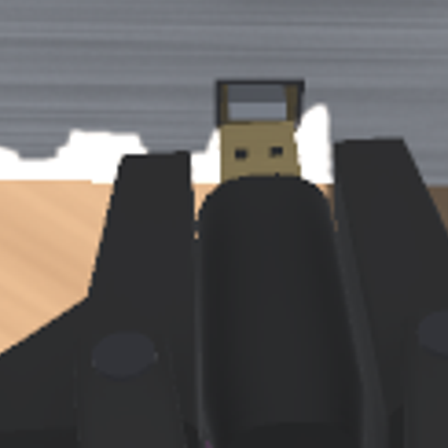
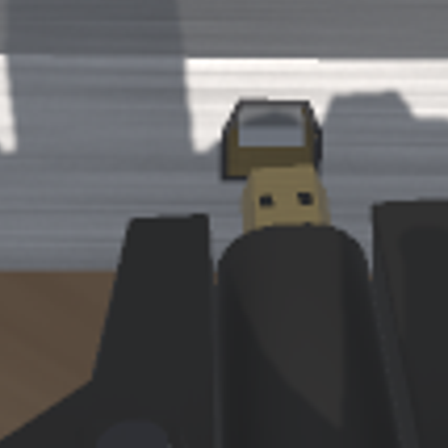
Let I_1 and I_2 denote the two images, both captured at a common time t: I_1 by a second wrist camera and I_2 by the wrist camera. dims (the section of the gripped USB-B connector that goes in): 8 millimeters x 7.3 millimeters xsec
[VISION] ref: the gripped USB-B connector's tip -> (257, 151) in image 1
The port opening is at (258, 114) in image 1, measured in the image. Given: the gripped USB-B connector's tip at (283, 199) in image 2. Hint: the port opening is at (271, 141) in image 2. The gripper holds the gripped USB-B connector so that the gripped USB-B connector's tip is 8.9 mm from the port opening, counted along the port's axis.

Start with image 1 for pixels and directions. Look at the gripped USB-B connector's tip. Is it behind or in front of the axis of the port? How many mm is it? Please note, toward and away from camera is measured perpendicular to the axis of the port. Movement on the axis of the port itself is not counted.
1.0 mm in front
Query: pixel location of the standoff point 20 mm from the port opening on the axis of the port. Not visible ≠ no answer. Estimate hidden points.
(270, 223)
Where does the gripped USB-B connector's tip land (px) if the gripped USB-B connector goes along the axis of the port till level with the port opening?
(252, 107)
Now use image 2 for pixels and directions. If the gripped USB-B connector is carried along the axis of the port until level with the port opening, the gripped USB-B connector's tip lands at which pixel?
(278, 149)
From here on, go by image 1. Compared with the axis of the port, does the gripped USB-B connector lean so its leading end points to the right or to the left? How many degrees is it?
0°
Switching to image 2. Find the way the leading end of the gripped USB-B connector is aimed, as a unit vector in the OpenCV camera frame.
[-0.02, -0.36, 0.93]
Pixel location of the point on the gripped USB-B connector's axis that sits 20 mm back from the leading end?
(298, 336)
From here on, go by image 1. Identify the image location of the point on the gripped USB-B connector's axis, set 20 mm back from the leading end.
(270, 273)
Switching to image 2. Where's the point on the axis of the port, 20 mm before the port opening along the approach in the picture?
(283, 261)
